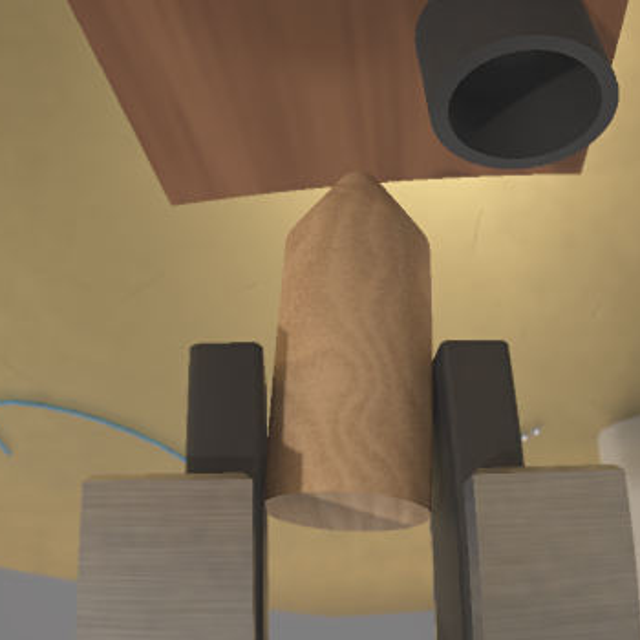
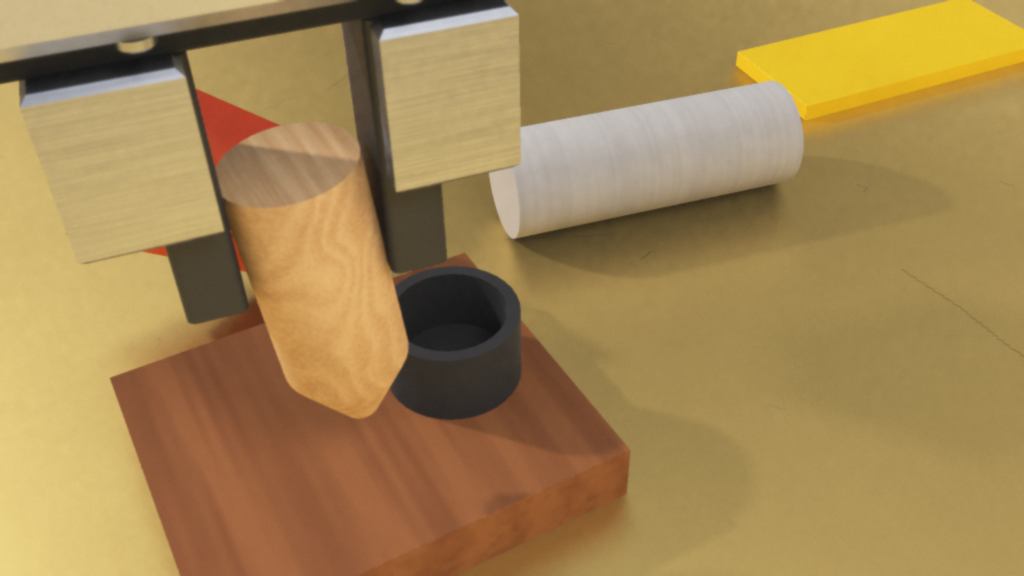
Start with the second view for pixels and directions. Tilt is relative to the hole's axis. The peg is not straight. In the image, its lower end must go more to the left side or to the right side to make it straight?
left

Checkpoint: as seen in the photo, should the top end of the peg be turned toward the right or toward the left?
right

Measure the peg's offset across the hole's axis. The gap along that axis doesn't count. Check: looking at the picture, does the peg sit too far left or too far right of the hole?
Too far left

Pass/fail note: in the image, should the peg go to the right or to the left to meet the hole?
To the right

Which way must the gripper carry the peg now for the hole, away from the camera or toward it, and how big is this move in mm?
Away from the camera, 24 mm.

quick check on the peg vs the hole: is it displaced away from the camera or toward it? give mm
toward the camera, 24 mm
